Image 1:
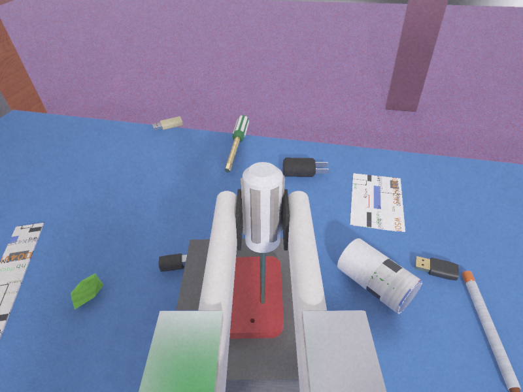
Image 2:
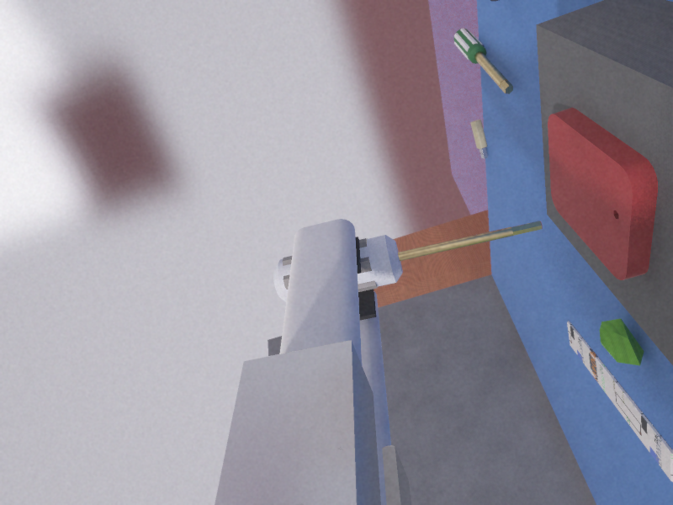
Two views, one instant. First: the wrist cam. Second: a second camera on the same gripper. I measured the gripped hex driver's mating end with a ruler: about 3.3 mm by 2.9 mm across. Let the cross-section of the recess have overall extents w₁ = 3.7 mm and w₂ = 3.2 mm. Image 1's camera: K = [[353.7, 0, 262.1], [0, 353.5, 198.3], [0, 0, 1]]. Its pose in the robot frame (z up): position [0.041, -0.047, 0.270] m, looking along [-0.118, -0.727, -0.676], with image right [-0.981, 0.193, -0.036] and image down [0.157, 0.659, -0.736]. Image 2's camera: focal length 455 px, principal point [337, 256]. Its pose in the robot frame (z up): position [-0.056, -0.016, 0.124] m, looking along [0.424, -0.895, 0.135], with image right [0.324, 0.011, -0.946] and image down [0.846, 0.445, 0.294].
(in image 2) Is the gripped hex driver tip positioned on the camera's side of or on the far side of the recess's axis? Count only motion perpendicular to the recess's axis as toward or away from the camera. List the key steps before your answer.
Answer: Image 2: tip at [540, 224], recess at [616, 214]
Image 1: tip at [262, 302], recess at [252, 320]
Let g be the gap along the axis, d the offset away from image 2's camera, and s the offset downward in image 2
s ≈ -4.3 mm
In image 2 it looks 22.3 mm out along the axis: 0.92 g + 0.4 d = 22.3
In image 1 it looks 7.5 mm across the axis (right is positive): -0.56 d - 0.83 s = 7.5
Solving: g = 27.3 mm, d = -7.0 mm
So: camera's side

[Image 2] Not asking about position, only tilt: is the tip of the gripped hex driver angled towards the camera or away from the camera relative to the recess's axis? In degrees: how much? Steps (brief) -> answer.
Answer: If it were straight, the gripped hex driver would be seen about 74° from end-on
It's seen about 76° from end-on
Its rear end leans 76 - 74 = 2° away from the camera, so its tip points towards the camera
So: towards, 2 degrees

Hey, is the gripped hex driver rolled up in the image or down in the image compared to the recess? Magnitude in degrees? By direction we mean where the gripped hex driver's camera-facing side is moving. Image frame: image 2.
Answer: Unclear from this view: somewhere between 23 degrees up and 26 degrees down. A closer look or another angle would help.

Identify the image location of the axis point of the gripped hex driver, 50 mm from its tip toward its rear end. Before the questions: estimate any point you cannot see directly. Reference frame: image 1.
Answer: [262, 245]

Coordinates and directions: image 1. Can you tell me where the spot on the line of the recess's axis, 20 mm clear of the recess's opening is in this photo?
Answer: [250, 304]

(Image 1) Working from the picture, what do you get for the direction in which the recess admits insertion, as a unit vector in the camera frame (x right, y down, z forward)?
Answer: [0.04, 0.74, 0.68]

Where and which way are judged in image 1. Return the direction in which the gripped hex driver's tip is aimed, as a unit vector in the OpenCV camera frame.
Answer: [0.00, 0.79, 0.62]

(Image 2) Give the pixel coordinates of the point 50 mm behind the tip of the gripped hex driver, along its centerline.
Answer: [401, 256]

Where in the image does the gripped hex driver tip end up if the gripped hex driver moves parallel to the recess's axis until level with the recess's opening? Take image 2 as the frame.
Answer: [621, 200]

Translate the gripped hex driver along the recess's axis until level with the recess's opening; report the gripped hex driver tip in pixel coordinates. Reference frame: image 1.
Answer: [264, 323]

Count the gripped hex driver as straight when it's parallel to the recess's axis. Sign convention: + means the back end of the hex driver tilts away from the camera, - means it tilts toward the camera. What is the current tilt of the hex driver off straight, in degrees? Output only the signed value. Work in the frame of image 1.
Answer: +4

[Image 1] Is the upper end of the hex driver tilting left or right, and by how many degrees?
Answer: Right, 2 degrees
